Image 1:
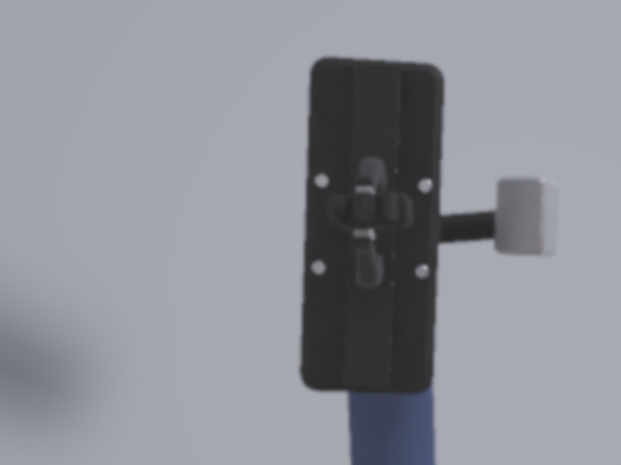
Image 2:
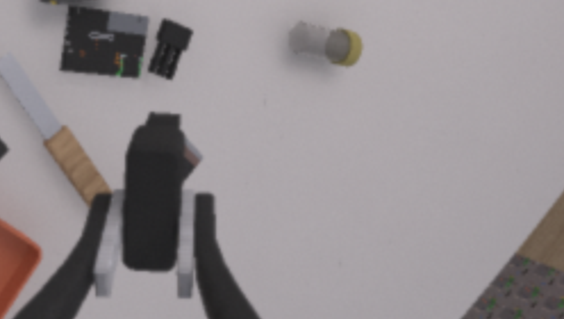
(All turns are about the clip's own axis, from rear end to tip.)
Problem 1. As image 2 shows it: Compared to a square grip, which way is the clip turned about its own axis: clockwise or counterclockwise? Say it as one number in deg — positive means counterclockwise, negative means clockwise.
-4
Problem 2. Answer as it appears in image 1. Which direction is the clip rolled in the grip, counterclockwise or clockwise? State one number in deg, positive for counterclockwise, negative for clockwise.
4
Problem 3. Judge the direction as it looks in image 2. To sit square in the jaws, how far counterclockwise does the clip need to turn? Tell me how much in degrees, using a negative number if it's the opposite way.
4
